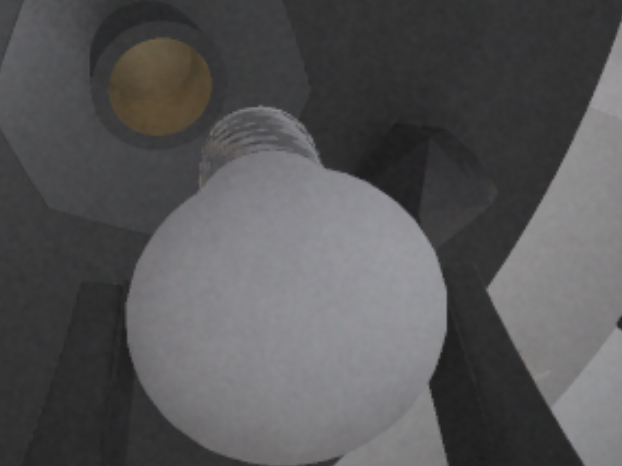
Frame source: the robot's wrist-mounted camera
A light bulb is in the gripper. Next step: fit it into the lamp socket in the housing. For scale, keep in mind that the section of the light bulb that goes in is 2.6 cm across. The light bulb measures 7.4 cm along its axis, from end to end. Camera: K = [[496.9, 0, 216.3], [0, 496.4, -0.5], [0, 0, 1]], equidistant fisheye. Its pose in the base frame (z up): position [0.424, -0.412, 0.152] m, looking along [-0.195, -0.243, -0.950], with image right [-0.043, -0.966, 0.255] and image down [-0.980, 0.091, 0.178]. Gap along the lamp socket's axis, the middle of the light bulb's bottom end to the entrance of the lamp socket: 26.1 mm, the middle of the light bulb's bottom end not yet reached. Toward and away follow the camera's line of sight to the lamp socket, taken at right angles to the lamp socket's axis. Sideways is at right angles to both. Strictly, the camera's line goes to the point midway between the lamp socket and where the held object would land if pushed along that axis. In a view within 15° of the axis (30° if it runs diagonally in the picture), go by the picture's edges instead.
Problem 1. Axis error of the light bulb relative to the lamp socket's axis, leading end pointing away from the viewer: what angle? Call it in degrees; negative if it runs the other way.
10
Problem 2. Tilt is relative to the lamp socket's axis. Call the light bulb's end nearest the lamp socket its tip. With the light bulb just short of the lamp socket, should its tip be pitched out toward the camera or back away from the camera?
Out toward the camera
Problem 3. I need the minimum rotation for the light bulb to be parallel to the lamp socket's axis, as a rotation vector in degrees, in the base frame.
[15, -4, 0]
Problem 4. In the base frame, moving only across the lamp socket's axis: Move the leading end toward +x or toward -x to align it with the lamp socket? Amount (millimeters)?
9.4 mm +x
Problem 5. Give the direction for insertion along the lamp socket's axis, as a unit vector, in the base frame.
[0.00, 0.00, -1.00]
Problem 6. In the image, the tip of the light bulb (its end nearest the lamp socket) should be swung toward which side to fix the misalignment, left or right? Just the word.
left
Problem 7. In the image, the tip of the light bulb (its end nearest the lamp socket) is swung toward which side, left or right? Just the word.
right
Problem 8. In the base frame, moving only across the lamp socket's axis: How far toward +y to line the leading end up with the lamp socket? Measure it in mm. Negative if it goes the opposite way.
17.4
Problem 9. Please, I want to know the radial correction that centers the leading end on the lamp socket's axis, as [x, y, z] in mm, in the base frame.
[9.4, 17.4, 0.0]
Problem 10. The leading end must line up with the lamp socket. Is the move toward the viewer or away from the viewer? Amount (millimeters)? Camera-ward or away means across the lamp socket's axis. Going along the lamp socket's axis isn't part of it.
15.7 mm toward
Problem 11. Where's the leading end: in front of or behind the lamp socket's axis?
Behind
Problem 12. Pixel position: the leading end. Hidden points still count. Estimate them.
(257, 155)
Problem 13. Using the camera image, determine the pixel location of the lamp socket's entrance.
(160, 88)
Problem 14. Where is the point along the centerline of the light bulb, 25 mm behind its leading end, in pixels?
(267, 211)
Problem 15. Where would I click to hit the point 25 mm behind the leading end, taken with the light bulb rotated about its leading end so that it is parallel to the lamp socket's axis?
(301, 214)
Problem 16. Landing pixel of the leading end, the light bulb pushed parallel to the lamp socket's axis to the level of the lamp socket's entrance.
(226, 112)
